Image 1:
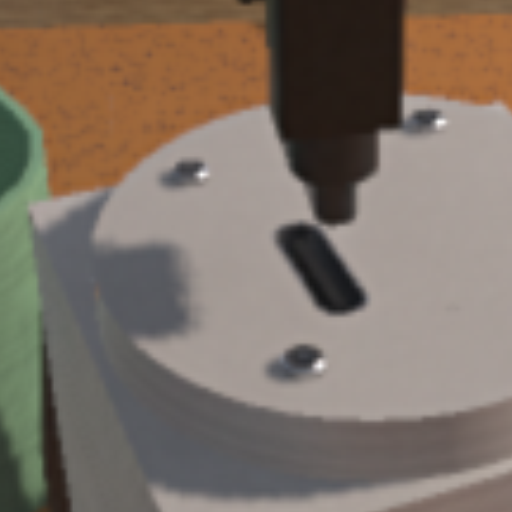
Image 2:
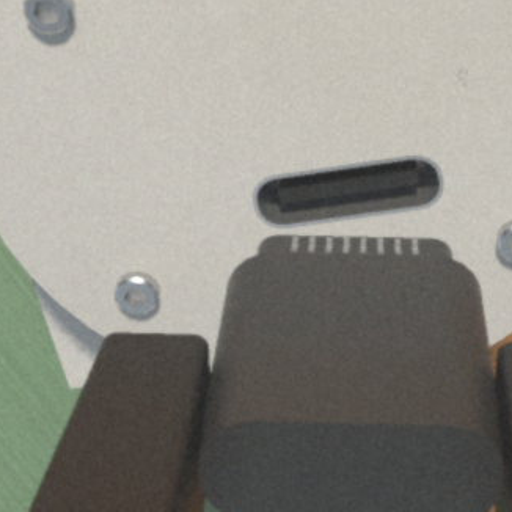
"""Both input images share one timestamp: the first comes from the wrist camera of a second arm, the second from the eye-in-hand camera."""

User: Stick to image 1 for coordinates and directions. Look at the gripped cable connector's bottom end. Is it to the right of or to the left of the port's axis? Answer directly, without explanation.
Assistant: Right

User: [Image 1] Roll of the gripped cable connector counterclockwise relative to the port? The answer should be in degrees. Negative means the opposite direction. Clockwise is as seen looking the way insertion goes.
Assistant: -11

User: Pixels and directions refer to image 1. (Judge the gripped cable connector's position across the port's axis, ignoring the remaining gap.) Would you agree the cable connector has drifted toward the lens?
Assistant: Yes

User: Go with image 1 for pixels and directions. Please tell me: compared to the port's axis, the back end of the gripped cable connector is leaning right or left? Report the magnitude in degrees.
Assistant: 0°

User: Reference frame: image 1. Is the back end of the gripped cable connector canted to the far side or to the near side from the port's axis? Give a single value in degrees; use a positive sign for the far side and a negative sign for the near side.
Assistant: 0

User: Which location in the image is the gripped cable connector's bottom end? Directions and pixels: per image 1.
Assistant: (323, 182)

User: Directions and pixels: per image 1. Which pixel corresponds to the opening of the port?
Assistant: (319, 267)

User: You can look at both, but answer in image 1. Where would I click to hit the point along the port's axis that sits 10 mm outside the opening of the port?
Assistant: (317, 196)

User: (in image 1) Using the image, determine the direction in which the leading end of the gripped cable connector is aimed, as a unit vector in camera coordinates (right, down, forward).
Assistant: [-0.02, 0.88, 0.47]

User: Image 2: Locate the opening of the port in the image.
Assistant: (347, 192)

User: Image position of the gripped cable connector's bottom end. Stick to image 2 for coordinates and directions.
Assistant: (354, 256)

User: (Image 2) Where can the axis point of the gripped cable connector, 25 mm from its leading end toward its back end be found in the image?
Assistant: (350, 455)

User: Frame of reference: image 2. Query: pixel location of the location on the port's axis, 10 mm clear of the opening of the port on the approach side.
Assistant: (345, 247)

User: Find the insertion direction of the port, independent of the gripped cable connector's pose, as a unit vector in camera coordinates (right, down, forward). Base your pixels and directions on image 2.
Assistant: [0.02, -0.42, 0.91]

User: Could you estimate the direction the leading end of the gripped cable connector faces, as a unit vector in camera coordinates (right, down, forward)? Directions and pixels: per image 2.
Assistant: [0.02, -0.42, 0.91]

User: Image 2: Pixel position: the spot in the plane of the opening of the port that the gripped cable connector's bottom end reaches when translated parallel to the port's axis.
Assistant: (356, 187)

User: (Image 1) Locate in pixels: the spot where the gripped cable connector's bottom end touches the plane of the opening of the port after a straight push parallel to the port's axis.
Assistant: (325, 270)

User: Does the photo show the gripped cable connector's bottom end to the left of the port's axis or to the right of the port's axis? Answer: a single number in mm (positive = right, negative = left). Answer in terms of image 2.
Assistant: 1
